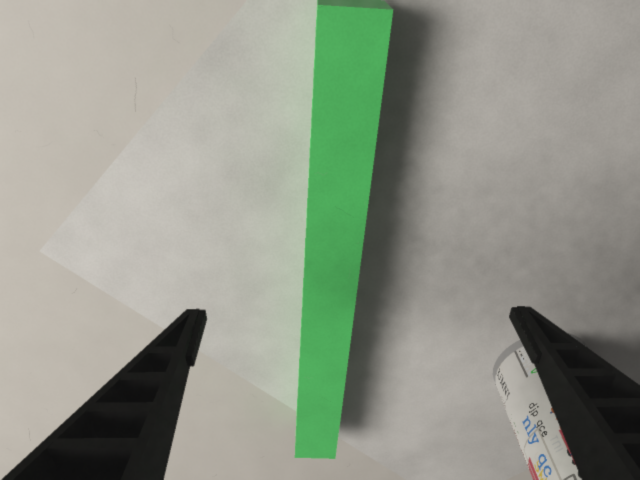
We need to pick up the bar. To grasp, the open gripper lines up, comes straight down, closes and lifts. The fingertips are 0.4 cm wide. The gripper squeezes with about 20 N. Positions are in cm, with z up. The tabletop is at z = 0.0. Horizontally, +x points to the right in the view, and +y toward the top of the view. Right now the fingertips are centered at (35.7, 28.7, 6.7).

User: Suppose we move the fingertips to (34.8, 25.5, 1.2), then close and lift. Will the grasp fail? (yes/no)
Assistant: no

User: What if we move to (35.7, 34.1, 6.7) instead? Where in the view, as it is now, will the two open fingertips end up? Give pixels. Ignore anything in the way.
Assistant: (180, 159) and (553, 156)

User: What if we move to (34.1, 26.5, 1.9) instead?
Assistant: (198, 276) and (425, 275)

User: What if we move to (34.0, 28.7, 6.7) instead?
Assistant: (155, 314) and (459, 311)

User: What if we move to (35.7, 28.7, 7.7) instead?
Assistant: (200, 336) and (521, 334)

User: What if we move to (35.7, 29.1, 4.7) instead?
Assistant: (217, 269) and (494, 267)

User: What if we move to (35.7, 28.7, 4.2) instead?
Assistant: (219, 268) and (486, 266)
